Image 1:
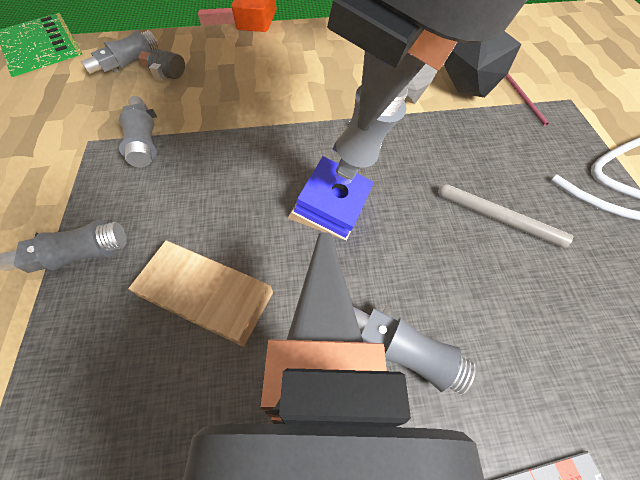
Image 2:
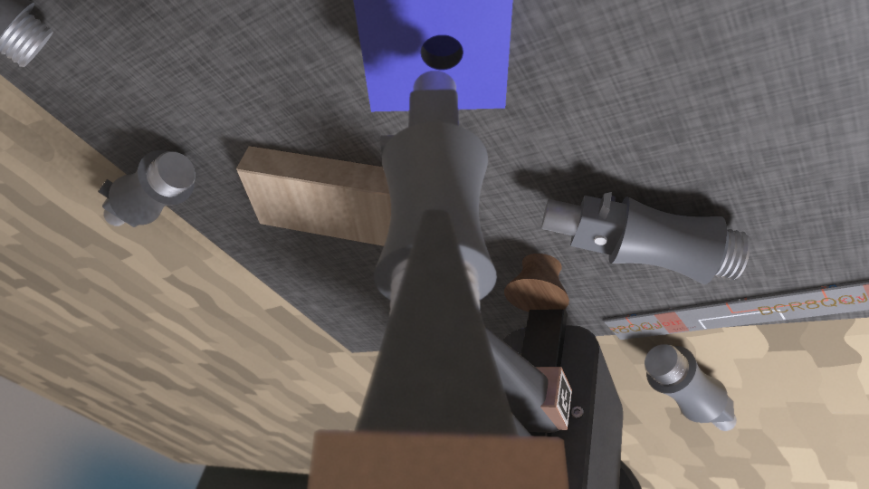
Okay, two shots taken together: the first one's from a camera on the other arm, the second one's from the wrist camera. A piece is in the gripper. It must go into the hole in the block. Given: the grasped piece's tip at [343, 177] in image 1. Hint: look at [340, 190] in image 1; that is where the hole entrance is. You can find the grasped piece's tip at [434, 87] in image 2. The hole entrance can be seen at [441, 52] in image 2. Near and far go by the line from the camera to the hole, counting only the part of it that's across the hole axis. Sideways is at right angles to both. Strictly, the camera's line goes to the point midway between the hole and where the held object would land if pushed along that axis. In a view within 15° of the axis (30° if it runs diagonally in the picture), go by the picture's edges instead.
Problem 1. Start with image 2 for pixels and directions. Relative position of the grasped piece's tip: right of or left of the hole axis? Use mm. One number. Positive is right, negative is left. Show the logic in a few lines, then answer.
Tip at [434, 87], hole at [441, 52]
Gap along the axis ≈ 14.0 mm
Pushed straight in, it lands at [435, 53]
Its miss has a component of 6.8 px left
Scale that way ≈ 3.64 px/mm
Offset = 6.8 / 3.64 = 1.9 mm
Answer: -1.9
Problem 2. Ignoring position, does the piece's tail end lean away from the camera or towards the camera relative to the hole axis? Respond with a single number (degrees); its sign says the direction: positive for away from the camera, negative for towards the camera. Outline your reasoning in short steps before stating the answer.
Tip at [434, 87]
30 mm back along its center line: [434, 170]
If it were straight, that would be at [433, 172]
The difference has a component of 2.1 px towards the camera
At about 2.88 px/mm, that's 2.1 / 2.88 = 0.7 mm
Its tail end leans asin(0.7 / 30) = 1° that way, so its tip points away from the camera
Answer: -1
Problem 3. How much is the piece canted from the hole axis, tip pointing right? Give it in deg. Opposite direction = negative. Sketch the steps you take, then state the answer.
Tip at [434, 87]
30 mm back along its center line: [434, 170]
If it were straight, that would be at [433, 172]
The difference has a component of 1.2 px right
At about 4.27 px/mm, that's 1.2 / 4.27 = 0.3 mm
Its tail end leans asin(0.3 / 30) = 1° that way, so its tip points left
Answer: -1
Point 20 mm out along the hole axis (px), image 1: [348, 173]
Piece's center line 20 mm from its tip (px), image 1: [353, 157]
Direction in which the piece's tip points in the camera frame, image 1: [-0.23, 0.41, 0.89]
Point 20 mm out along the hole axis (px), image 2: [441, 102]
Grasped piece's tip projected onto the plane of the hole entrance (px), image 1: [337, 189]
